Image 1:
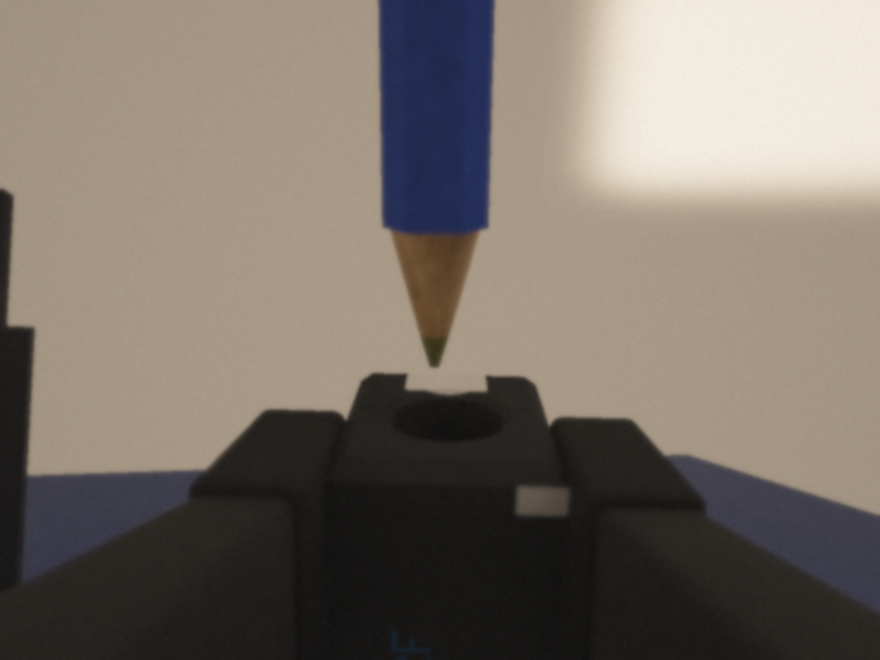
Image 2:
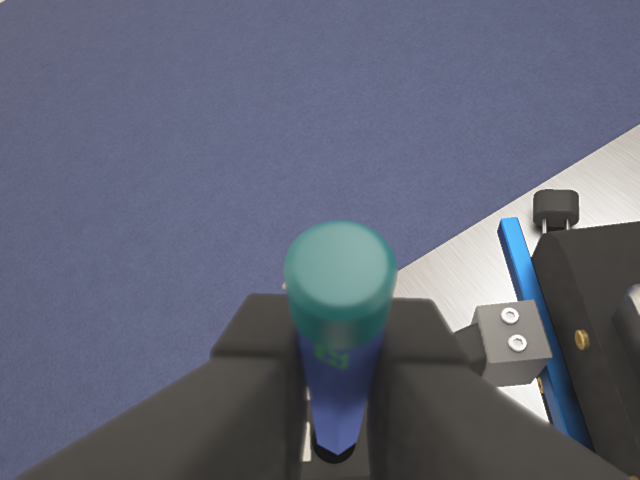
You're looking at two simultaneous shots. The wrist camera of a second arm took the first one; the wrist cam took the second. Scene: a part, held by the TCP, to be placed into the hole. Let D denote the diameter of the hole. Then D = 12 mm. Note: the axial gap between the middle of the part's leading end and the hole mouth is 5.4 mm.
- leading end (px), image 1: (434, 366)
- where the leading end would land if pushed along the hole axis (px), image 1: (433, 414)
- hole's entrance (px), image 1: (447, 412)
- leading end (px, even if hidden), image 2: (336, 441)
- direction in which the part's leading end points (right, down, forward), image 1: [-0.01, 0.96, 0.28]
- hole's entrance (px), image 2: (333, 438)
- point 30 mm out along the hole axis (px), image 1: (454, 115)
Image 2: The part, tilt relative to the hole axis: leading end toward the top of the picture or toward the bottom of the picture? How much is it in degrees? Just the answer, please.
up, 0.6 degrees
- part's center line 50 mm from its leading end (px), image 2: (337, 391)
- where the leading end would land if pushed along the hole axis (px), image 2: (336, 444)
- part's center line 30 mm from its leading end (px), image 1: (436, 53)
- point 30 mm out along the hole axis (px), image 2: (333, 413)
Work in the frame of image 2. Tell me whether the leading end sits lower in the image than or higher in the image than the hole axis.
lower
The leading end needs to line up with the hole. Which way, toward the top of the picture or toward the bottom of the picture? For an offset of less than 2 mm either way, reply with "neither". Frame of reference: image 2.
neither
